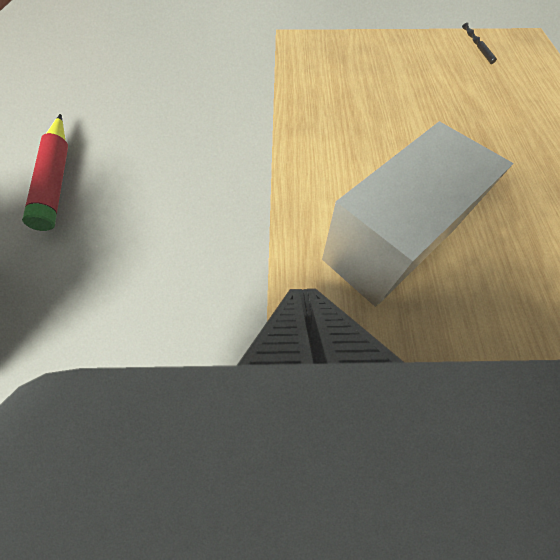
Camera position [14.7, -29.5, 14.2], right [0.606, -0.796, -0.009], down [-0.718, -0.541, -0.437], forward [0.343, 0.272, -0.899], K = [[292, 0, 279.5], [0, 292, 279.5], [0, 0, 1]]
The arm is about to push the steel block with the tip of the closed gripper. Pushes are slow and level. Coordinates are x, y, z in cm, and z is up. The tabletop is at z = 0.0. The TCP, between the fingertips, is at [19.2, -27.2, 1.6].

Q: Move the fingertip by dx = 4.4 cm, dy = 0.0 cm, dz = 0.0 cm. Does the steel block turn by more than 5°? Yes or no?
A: Yes
